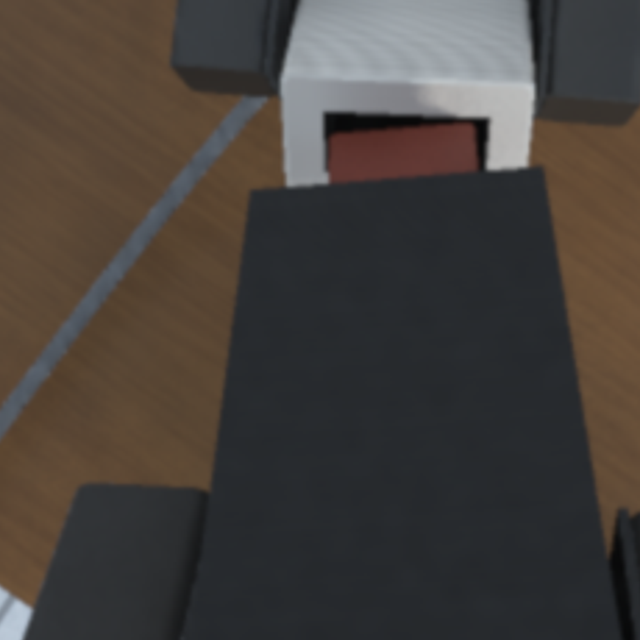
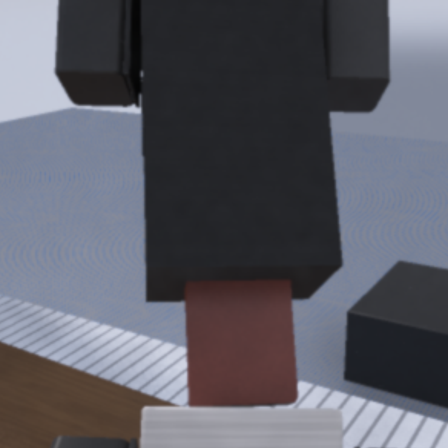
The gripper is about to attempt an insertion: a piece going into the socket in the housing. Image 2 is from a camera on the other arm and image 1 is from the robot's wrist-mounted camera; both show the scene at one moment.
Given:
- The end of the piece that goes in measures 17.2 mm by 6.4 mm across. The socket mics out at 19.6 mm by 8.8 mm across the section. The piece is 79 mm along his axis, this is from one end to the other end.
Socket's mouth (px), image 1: (405,145)
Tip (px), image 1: (404,148)
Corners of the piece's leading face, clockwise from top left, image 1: (334,134), (469,123), (472,162), (340,173)
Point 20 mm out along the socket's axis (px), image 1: (397,253)
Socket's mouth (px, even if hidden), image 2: (241,410)
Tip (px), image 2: (242,406)
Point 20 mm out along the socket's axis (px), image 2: (242,290)
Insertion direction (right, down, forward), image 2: [-0.01, 0.98, -0.22]
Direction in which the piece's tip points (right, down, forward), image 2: [0.05, 0.97, -0.23]
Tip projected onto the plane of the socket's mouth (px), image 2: (242,410)
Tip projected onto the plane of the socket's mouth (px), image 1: (404,145)
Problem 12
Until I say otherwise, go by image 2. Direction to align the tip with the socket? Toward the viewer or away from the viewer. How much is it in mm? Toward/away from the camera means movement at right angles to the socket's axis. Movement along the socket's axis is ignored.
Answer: 0.0 mm
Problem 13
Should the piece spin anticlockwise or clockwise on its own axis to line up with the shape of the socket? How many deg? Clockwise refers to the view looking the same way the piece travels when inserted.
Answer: Clockwise, 6°
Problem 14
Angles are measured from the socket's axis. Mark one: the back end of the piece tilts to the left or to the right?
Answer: left
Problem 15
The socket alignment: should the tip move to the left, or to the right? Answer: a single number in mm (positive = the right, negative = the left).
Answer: -0.2
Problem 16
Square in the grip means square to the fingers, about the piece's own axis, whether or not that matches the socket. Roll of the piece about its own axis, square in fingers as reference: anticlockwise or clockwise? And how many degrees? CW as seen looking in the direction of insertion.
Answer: Anticlockwise, 6°
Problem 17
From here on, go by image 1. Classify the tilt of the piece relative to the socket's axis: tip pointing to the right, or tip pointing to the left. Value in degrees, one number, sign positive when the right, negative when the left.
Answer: -3
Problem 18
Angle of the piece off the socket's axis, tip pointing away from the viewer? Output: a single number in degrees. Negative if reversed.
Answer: -1
